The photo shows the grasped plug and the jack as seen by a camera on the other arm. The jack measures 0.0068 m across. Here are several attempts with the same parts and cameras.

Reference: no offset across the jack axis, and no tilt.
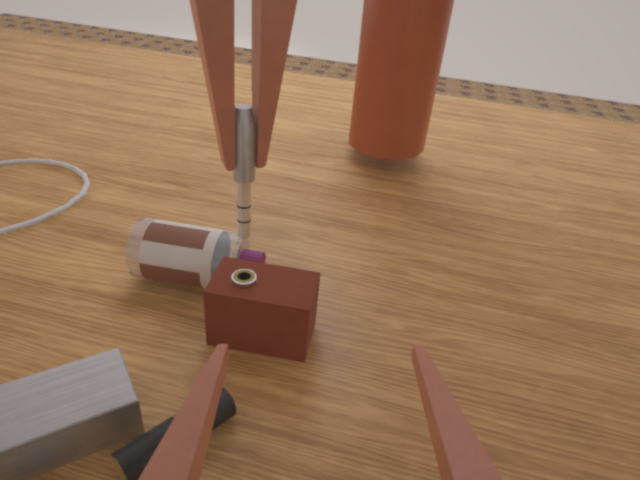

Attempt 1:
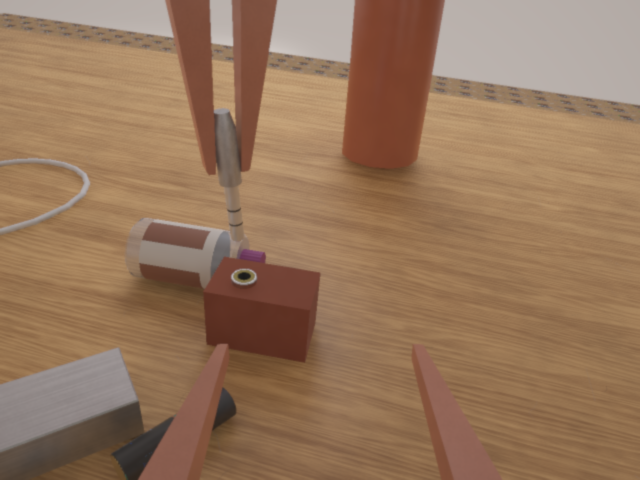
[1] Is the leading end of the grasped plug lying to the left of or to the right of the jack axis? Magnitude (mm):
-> Left, 2.8 mm
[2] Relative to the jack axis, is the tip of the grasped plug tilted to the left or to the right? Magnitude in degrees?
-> Right, 5°
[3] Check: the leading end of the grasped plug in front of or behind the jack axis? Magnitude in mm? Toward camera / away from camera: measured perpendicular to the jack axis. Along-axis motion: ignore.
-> In front, 0.3 mm
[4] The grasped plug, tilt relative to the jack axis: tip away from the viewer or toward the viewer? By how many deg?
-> Away, 1°
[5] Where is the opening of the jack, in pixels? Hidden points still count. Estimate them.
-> [244, 276]

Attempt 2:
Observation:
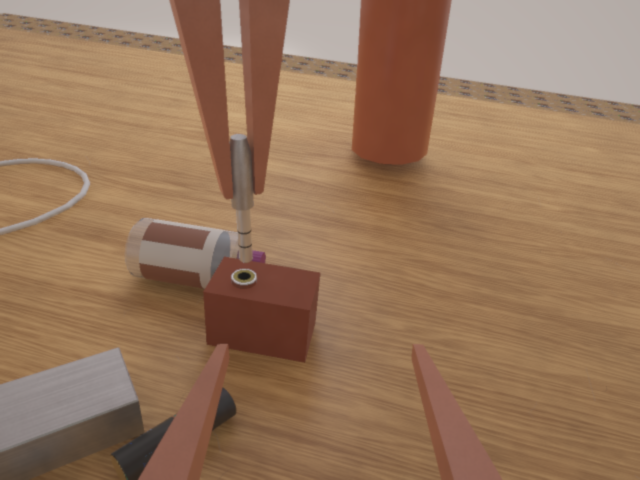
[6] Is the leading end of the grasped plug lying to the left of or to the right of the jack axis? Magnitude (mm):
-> Right, 1.0 mm
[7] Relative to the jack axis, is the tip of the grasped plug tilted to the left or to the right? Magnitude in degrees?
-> Right, 3°
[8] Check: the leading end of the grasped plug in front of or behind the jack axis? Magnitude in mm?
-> In front, 3.0 mm
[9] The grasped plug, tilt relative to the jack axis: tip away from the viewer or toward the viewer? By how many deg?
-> 0°
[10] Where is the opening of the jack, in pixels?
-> [244, 276]

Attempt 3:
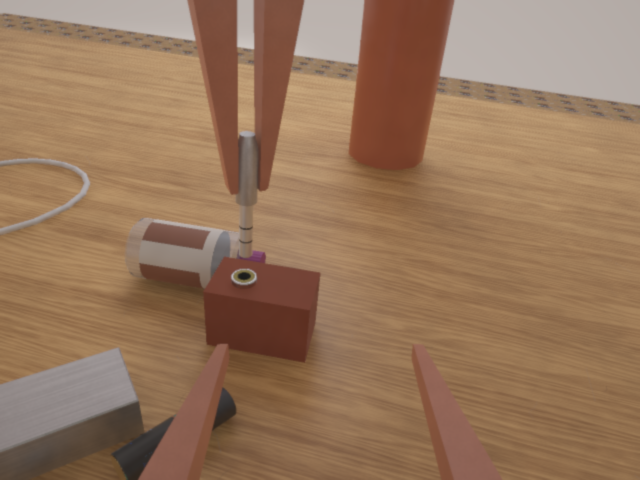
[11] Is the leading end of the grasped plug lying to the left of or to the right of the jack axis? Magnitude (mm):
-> Right, 0.8 mm
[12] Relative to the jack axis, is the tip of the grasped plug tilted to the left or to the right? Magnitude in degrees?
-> Left, 1°
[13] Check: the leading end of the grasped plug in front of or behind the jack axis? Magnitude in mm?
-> Behind, 1.7 mm
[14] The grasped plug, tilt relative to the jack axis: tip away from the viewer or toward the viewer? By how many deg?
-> 0°
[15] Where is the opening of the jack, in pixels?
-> [244, 276]

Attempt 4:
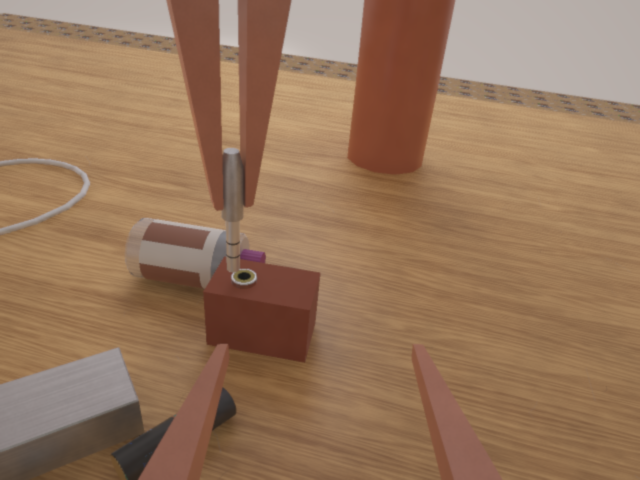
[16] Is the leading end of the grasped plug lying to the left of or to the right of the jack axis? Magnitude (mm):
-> Left, 5.1 mm
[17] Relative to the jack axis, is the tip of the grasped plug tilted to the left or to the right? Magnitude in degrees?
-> 0°
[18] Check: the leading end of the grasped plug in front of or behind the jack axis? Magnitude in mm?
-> In front, 1.2 mm
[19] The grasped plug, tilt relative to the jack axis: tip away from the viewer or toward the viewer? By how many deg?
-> 0°
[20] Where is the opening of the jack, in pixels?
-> [244, 276]

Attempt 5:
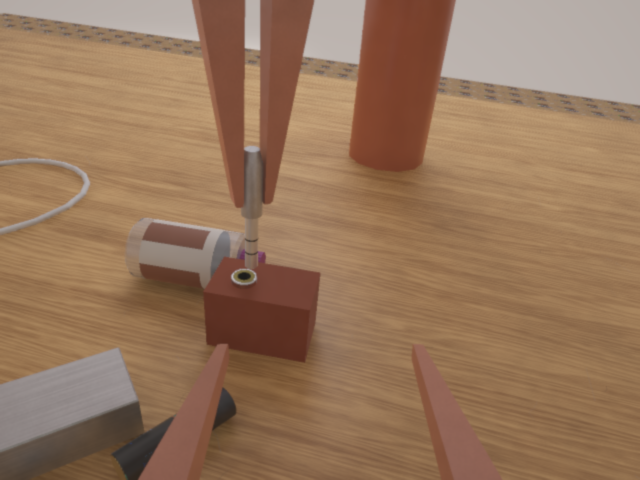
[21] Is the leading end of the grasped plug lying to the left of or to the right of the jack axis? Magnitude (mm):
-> Right, 3.5 mm
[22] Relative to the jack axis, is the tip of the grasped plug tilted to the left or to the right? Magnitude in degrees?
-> 0°
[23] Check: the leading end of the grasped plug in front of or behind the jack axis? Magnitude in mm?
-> Behind, 1.4 mm
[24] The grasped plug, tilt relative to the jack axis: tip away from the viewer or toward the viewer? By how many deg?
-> 0°
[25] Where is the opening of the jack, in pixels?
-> [244, 276]

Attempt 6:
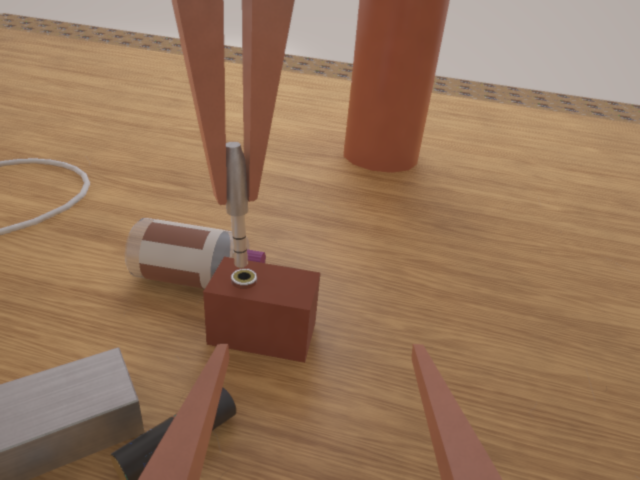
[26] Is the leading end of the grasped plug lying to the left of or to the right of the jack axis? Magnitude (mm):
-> Left, 1.3 mm
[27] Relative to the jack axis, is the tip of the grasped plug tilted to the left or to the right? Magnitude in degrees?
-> Right, 3°
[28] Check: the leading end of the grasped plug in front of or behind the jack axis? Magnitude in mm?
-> In front, 0.3 mm
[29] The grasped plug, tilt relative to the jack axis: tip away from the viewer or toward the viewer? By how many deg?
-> Toward, 1°
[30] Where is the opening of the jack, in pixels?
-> [244, 276]

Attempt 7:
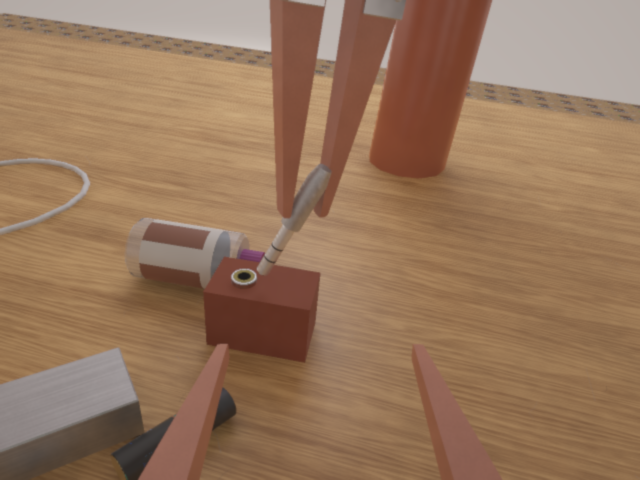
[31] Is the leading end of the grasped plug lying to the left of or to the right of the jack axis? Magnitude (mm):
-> Right, 8.6 mm
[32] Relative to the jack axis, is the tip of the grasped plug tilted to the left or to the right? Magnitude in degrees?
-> Left, 25°
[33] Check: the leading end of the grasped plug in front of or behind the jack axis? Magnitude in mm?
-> In front, 4.8 mm
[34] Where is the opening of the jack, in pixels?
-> [244, 276]
